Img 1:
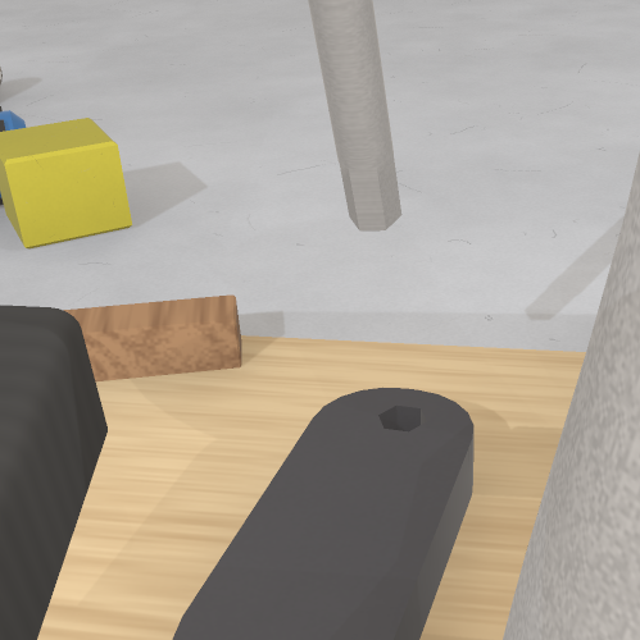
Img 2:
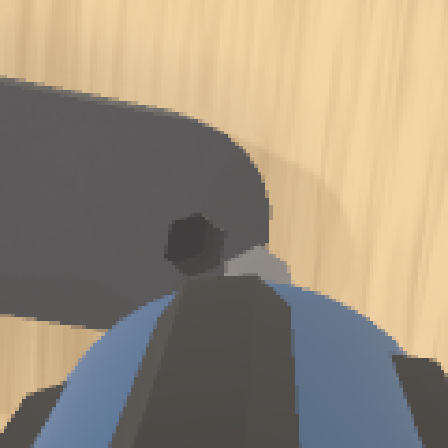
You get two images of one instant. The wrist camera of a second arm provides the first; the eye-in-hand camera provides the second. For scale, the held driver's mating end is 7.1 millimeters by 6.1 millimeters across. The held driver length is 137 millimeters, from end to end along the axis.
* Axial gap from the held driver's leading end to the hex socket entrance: 32.9 mm
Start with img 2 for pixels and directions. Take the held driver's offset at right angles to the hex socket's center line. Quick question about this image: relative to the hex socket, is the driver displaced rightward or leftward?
It's displaced leftward.
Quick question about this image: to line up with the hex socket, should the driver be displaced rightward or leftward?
It should be displaced rightward.
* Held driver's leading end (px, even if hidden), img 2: [257, 281]
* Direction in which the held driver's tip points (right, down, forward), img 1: [0.11, 0.68, 0.72]
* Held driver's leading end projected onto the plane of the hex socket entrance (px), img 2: [180, 224]
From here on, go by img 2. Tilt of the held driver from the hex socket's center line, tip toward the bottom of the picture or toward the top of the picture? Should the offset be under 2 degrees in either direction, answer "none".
Down
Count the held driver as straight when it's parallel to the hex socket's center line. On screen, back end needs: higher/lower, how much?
Lower, 4°
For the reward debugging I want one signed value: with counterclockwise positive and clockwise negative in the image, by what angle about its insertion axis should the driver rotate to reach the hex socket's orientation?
-9°
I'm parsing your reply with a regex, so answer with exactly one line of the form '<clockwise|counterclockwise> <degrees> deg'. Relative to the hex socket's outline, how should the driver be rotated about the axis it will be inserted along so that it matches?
clockwise 9 deg
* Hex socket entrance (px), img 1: [402, 418]
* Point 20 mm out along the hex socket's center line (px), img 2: [240, 279]
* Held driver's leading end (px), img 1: [375, 218]
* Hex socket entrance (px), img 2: [195, 244]
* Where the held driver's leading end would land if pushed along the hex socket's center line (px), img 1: [385, 424]
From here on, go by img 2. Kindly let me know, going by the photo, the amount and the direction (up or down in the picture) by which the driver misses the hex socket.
Up, 2.4 mm
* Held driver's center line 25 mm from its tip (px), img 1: [347, 44]
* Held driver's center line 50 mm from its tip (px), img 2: [251, 381]
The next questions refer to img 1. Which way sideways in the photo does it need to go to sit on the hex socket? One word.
right
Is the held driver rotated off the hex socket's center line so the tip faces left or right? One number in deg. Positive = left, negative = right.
-5
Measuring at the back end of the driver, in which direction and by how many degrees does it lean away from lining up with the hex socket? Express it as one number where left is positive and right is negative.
+5°
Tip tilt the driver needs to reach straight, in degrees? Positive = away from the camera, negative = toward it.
-16°
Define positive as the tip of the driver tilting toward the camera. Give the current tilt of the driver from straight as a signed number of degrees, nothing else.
-16
